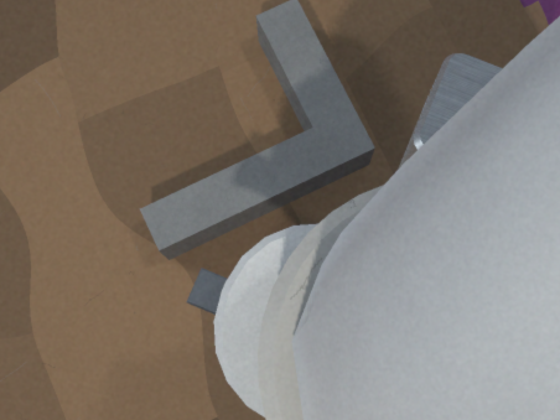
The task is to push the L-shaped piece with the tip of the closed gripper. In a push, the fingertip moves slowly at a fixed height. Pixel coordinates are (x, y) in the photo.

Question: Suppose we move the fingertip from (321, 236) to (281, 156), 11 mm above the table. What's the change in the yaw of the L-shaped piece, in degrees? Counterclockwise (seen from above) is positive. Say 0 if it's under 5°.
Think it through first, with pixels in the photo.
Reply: In the photo, it goes mostly up.
The center of mass is at (275, 144).
The push's line passes through the center of mass.
Pushing up, through the center of mass, slides it with almost no turn.
Answer: 0
